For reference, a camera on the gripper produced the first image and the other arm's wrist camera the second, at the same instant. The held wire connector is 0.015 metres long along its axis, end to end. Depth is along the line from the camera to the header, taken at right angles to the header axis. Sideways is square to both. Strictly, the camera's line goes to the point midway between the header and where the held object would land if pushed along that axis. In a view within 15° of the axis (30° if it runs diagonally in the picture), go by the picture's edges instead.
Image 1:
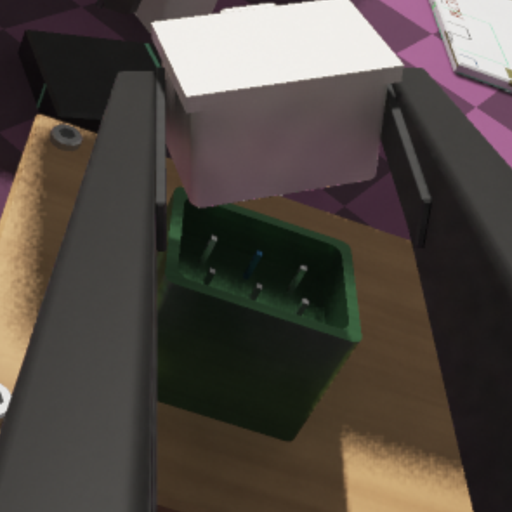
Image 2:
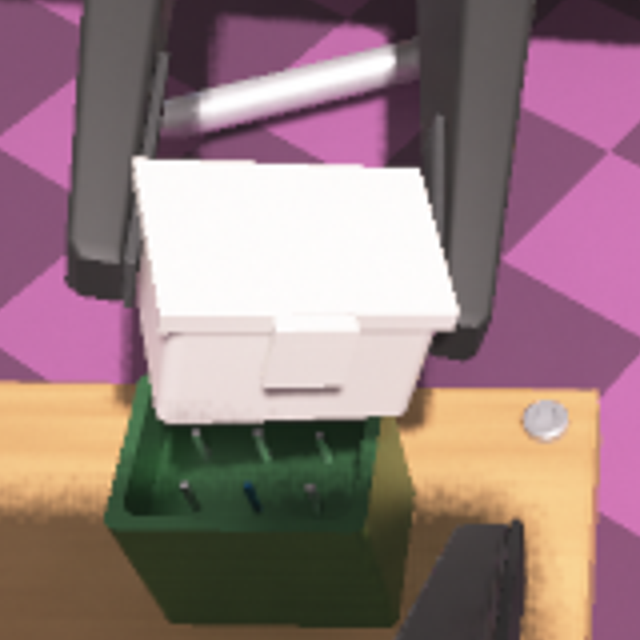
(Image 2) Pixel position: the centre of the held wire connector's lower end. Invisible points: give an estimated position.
[274, 351]
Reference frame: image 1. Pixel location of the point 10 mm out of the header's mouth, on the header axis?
[297, 200]
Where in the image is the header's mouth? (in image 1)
[264, 260]
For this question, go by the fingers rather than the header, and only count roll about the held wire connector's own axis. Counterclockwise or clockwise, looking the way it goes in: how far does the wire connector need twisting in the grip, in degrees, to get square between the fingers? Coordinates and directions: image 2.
clockwise, 13 degrees
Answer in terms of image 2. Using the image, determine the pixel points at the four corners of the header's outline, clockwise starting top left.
[151, 385], [370, 388], [350, 519], [119, 515]
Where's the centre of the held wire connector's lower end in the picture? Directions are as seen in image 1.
[266, 155]
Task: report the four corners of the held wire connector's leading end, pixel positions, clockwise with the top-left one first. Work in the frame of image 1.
[160, 133], [330, 107], [380, 180], [192, 211]
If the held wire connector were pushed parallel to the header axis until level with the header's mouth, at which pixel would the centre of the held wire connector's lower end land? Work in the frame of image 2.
[310, 448]
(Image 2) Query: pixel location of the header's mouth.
[248, 450]
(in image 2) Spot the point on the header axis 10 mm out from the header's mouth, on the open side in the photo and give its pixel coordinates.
[220, 386]
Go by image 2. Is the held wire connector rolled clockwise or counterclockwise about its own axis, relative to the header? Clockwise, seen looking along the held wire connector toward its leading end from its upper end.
counterclockwise
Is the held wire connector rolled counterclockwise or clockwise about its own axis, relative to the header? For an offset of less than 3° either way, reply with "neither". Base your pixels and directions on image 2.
counterclockwise
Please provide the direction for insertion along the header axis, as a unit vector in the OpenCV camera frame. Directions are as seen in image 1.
[-0.34, 0.78, 0.52]
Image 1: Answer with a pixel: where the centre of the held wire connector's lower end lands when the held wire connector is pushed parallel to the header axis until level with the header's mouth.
[219, 247]
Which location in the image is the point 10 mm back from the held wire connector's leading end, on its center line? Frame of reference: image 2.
[290, 276]
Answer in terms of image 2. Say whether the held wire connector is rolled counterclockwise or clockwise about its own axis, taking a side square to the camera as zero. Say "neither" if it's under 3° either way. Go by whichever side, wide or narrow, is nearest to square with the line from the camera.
counterclockwise
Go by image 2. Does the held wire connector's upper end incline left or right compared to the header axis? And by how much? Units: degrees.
19° right
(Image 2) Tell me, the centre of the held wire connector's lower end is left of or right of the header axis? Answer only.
right
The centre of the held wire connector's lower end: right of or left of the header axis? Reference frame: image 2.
right
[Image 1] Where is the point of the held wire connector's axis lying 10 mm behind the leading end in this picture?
[270, 81]
